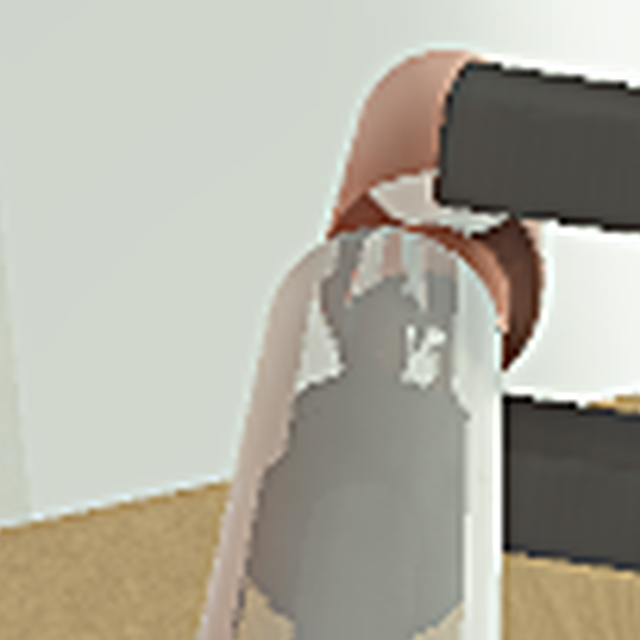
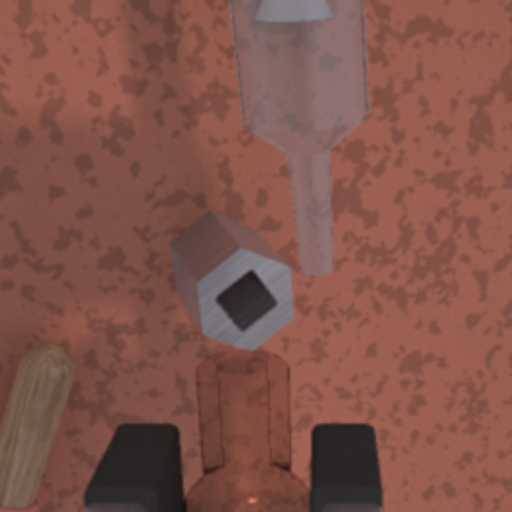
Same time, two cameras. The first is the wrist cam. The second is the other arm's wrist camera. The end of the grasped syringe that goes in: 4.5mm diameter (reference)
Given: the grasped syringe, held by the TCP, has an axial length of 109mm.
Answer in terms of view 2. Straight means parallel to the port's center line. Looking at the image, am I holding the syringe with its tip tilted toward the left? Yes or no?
No
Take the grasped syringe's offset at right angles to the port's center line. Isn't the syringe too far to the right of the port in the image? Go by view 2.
Yes
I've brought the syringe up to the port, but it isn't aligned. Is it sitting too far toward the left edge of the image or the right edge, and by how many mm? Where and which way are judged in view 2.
The right edge, 8.3 mm
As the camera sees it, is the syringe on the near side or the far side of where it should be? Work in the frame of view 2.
the far side
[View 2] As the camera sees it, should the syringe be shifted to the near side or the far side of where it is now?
the near side
